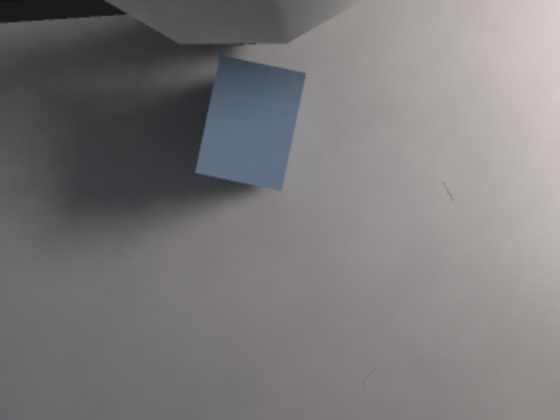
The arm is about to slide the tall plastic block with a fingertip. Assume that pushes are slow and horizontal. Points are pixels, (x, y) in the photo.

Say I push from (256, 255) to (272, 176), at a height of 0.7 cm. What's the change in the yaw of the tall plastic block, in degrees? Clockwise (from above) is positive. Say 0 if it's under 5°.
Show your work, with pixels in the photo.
In the photo, it goes mostly up.
The center of mass is at (250, 126).
The push's line passes right of the center of mass.
Pushing up, right of the center of mass, turns it counterclockwise.
Answer: -16
